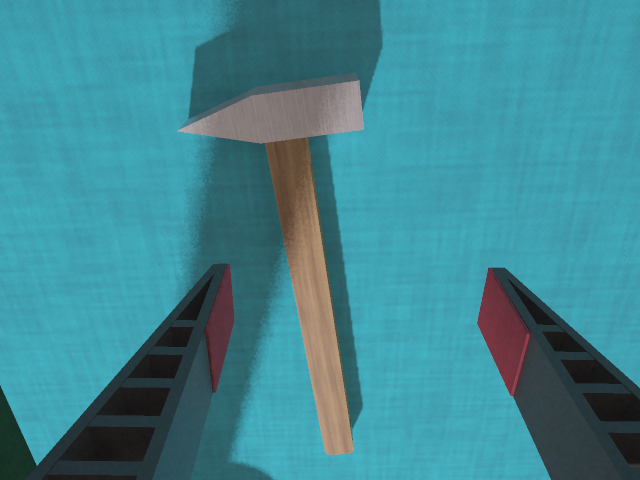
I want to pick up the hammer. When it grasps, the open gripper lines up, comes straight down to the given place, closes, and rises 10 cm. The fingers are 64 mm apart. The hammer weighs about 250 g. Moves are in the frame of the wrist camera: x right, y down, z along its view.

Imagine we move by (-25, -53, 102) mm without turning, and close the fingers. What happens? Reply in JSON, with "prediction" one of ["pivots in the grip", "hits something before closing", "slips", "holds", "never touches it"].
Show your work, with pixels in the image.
Open fingertips: (218, 154) and (355, 156)
Their height above the table: 12 mm
Way in: clear.
The fingers overlap it by 8 mm from their tips.
Width at the pads: 23 mm
Once gripped, the pads press on it head-on.
Weight: about 250 g
Center of mass: (293, 147), 4 mm horizontally from the middle of where it's gripped
The pads can hold that.
Answer: {"prediction": "holds"}
